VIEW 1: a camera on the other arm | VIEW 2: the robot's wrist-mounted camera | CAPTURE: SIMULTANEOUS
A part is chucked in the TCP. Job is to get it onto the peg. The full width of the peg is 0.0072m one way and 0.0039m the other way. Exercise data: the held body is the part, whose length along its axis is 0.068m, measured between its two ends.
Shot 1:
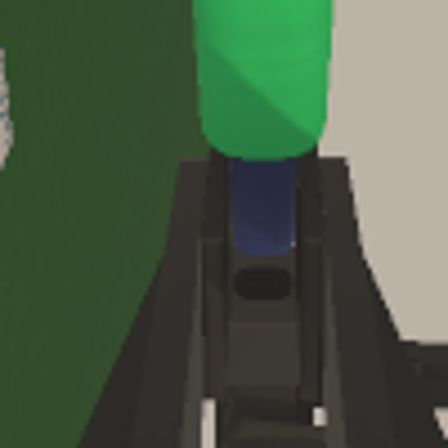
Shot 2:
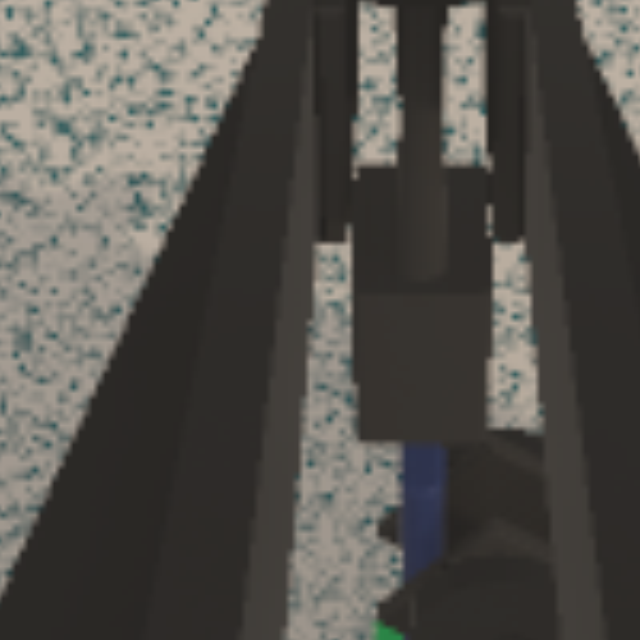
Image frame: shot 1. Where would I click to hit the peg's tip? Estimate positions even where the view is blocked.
(263, 241)
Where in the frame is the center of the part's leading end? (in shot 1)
(263, 283)
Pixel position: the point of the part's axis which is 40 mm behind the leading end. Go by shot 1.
(263, 403)
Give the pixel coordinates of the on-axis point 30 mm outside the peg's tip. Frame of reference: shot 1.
(263, 345)
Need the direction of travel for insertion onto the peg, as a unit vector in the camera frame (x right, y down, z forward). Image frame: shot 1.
[0.00, -0.46, -0.89]
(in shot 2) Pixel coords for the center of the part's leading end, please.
(421, 378)
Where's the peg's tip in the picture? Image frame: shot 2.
(422, 461)
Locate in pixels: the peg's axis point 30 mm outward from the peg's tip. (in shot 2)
(421, 225)
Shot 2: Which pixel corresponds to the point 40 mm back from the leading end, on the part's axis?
(420, 27)
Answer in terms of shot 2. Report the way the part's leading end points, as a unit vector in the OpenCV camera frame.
[0.02, 0.78, 0.62]
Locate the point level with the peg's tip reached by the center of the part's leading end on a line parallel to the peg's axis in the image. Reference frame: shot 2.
(422, 461)
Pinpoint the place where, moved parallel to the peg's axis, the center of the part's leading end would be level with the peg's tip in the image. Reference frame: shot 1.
(263, 241)
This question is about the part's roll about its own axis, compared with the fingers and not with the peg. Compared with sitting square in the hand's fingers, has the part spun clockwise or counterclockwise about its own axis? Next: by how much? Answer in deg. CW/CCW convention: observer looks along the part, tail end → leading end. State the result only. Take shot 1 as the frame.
0°
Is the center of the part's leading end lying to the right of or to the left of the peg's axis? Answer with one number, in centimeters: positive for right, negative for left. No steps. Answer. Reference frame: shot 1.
0.00
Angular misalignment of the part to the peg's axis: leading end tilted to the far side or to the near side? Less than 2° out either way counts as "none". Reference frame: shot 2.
none
